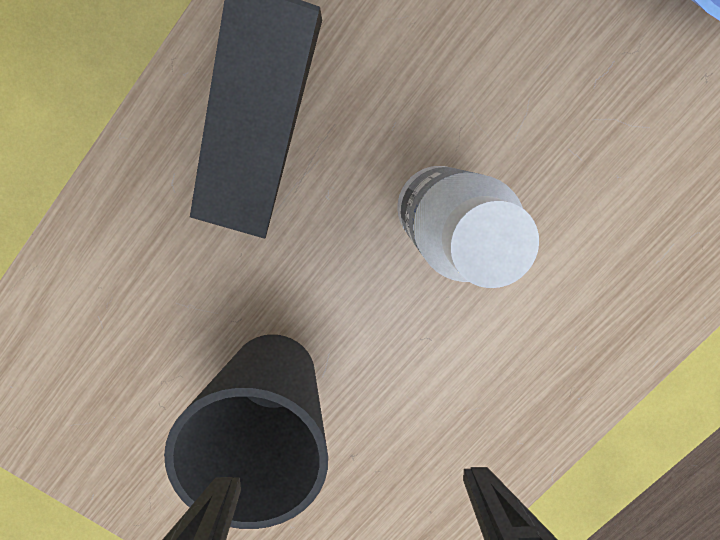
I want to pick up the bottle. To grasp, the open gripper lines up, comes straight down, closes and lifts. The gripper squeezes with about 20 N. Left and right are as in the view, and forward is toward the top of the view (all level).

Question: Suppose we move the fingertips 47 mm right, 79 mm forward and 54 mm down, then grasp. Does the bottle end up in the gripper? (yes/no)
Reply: no

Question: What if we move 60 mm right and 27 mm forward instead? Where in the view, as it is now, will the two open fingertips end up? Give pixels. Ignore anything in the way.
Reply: (452, 392) and (678, 384)

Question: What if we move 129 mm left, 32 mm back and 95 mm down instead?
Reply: (17, 413) and (150, 408)

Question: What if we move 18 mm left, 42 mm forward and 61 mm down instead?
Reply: (220, 284) and (386, 279)

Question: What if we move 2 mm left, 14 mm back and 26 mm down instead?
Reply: (254, 466) and (438, 459)

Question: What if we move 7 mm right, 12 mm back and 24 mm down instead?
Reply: (278, 465) and (464, 457)

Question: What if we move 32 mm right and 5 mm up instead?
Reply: (351, 493) and (578, 484)

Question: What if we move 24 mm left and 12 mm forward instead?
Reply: (150, 447) and (380, 439)

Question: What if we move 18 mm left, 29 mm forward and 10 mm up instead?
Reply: (154, 414) and (409, 404)
